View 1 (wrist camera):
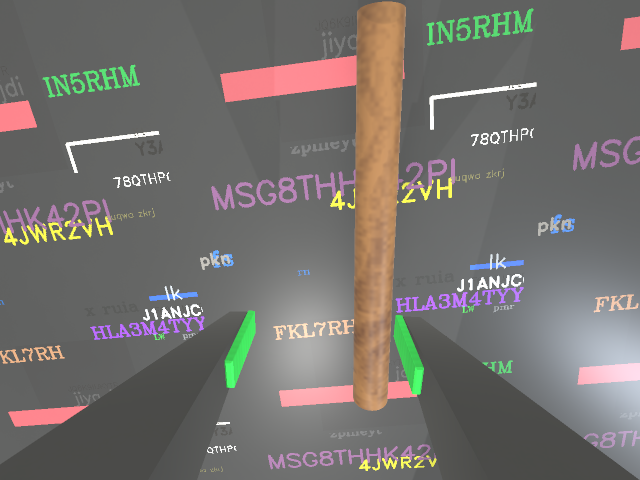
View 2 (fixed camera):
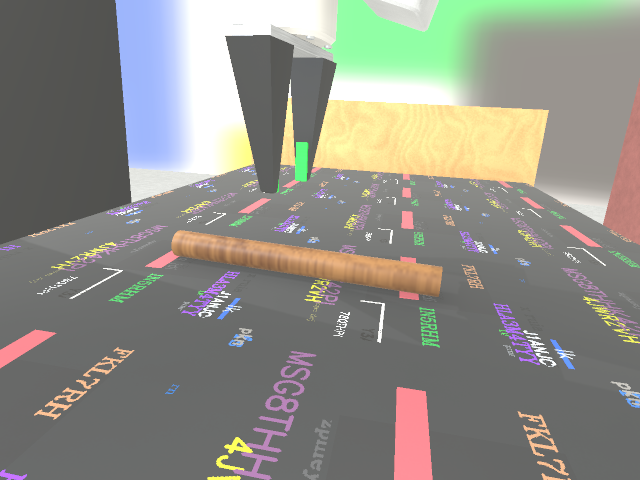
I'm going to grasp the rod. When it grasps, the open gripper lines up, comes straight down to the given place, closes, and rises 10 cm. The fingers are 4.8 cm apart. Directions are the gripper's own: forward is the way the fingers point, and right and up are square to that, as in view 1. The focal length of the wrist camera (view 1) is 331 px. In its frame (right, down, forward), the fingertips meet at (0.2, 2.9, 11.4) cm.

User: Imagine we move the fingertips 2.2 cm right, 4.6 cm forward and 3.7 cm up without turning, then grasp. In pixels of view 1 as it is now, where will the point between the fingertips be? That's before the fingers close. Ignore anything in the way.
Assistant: (377, 197)

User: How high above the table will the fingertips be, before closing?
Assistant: 0.7 cm

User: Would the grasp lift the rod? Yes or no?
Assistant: Yes

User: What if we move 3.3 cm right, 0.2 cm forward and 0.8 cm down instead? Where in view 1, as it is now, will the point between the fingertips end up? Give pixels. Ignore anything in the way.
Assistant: (417, 343)

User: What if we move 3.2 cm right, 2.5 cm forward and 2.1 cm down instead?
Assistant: (398, 338)

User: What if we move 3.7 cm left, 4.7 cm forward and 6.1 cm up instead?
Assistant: (243, 137)

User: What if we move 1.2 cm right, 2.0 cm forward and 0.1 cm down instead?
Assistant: (355, 298)
